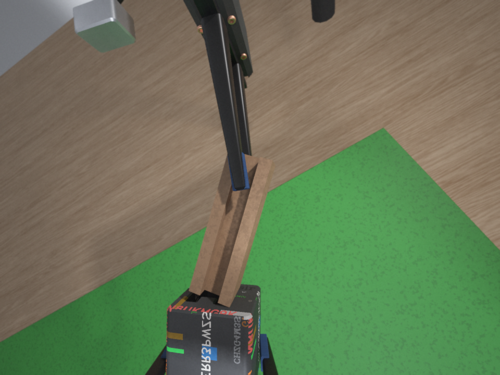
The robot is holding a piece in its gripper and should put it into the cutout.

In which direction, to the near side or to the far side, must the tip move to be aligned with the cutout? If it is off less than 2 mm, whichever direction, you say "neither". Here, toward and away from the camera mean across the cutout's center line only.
far side

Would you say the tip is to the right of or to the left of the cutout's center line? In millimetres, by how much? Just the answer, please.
right, 2.4 mm

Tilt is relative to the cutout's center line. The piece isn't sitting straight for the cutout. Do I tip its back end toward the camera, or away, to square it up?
Away

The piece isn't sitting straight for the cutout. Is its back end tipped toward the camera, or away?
Toward

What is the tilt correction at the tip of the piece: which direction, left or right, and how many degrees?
Right, 15°

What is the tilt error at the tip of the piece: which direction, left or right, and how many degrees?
Left, 15°

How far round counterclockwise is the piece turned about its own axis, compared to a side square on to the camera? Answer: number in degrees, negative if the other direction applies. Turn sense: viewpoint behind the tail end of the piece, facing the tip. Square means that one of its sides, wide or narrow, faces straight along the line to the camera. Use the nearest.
-11
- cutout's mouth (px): x=212, y=292
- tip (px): x=216, y=288
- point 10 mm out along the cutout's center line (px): x=212, y=277
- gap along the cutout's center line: 4.3 mm
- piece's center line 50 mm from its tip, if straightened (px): x=217, y=213
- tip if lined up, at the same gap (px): x=212, y=286
